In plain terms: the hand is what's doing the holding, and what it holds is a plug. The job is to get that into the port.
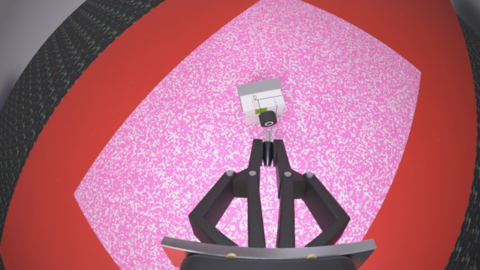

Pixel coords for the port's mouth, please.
[269, 123]

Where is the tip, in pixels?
[267, 131]

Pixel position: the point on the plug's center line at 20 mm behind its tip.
[267, 152]

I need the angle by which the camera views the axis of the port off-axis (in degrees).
67.4

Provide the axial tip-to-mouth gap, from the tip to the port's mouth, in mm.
9.5

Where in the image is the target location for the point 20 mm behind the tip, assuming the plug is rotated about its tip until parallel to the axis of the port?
[272, 151]

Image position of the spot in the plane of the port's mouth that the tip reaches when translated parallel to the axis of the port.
[265, 122]

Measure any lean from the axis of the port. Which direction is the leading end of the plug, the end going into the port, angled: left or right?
right

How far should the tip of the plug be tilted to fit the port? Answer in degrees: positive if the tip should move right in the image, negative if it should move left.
-13.4°

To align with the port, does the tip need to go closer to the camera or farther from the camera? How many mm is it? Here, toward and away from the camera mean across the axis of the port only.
Unclear from this view: probably between 2.0 mm closer and 9.0 mm farther. A closer look or another angle would help.

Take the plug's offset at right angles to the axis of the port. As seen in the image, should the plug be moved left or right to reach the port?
Right
